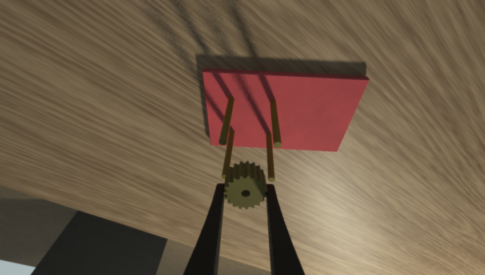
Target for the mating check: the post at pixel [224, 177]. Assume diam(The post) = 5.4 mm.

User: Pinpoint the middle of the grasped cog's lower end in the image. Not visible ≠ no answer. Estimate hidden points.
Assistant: (245, 177)

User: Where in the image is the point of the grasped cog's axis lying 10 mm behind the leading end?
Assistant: (245, 187)

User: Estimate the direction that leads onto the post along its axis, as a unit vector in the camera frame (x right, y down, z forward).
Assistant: [0.04, -0.64, 0.76]

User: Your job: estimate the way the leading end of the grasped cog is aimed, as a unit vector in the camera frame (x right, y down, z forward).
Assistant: [-0.04, -0.46, 0.89]

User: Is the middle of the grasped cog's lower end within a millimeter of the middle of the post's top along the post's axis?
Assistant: No

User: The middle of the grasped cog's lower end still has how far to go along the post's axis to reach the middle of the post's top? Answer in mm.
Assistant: 10.6 mm

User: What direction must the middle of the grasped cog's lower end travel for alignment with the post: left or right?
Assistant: Left

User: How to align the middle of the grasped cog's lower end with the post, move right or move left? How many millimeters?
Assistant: 14.5 mm left

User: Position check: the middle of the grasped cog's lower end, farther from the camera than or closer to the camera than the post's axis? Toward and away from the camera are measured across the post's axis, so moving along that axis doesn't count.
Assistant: Closer

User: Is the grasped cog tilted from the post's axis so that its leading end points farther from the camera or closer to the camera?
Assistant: Farther

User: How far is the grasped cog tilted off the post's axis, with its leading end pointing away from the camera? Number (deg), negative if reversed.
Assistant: 13

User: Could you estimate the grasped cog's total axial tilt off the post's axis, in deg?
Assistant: 14
